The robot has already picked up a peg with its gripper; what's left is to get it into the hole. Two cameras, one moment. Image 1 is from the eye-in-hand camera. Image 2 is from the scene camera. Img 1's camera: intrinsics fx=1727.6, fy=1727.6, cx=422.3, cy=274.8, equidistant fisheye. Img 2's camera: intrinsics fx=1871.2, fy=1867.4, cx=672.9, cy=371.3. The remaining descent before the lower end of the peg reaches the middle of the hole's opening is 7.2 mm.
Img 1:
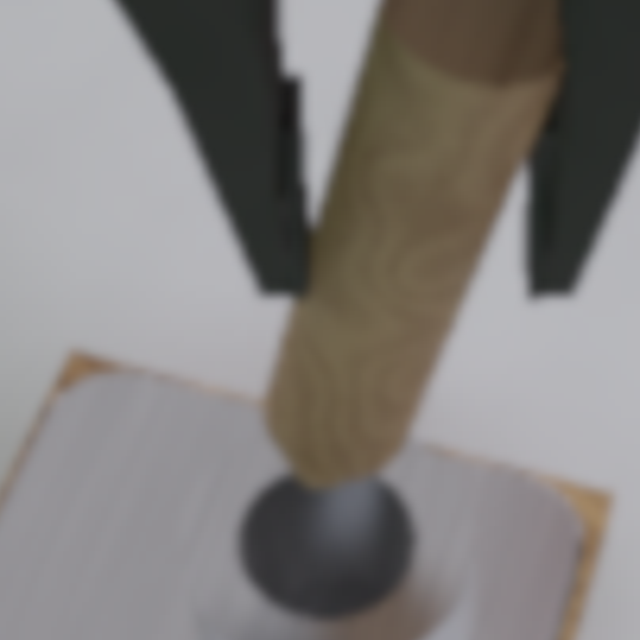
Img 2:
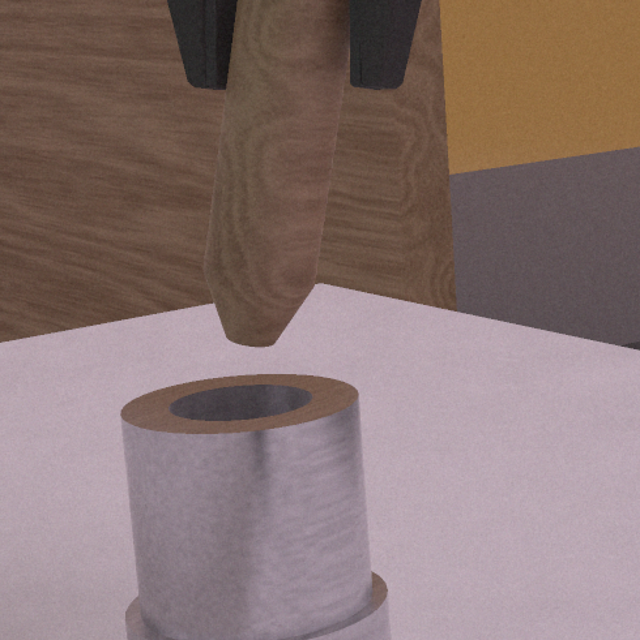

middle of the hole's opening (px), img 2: [241, 402]
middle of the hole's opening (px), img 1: [326, 539]
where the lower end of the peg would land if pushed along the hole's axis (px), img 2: [255, 392]
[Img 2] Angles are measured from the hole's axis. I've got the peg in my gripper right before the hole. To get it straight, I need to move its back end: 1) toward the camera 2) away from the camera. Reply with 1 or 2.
2
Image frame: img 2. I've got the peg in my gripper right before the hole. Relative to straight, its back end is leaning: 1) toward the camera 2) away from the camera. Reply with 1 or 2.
1
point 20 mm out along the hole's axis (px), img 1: [316, 435]
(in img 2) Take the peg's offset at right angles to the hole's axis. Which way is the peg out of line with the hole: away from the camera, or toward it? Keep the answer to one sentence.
It is out of line away from the camera.
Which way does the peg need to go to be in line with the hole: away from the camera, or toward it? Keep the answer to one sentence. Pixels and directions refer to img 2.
It needs to go toward the camera.
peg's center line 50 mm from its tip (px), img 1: [437, 128]
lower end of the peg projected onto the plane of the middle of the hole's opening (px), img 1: [323, 496]
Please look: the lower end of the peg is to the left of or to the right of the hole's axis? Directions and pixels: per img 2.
right
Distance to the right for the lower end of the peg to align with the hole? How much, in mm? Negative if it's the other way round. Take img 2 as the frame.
-1.9
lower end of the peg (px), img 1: [320, 460]
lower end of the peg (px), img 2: [250, 339]
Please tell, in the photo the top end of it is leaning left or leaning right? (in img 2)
right
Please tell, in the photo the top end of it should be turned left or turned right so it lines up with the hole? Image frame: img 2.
left
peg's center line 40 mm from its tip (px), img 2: [292, 37]
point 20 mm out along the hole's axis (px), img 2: [228, 250]
